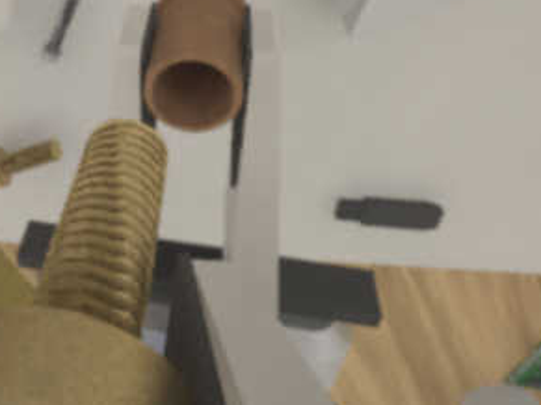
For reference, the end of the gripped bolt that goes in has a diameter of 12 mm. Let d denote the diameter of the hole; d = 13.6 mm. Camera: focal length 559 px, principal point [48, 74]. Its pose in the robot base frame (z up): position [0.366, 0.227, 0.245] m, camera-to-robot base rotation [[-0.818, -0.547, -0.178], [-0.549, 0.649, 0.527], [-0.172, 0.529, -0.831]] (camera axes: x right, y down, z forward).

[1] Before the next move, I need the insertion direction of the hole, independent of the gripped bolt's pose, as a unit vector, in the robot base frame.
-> [-0.08, -0.05, -1.00]

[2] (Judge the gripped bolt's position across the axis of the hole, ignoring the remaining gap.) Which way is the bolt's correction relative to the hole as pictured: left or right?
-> Right

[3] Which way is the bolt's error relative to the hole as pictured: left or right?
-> Left

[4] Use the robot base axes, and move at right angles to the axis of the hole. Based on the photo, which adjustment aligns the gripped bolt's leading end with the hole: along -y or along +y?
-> -y

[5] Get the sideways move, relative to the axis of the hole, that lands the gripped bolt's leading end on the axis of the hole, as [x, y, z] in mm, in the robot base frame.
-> [-7.6, -3.3, 0.8]

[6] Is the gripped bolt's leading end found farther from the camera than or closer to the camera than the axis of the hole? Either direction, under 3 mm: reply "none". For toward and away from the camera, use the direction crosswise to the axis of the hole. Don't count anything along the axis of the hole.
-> none

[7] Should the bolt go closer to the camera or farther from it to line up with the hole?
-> Farther
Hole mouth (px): [191, 95]
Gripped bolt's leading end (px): [127, 150]
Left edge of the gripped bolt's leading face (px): [87, 142]
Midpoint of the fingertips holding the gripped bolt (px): [61, 308]
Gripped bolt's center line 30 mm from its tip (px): [80, 339]
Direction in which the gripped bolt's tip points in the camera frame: [0.27, -0.52, 0.81]
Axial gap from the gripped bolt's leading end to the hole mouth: 19 mm
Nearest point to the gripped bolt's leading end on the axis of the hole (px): [183, 168]
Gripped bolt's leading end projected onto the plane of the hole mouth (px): [144, 80]
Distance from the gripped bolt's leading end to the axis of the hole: 8 mm
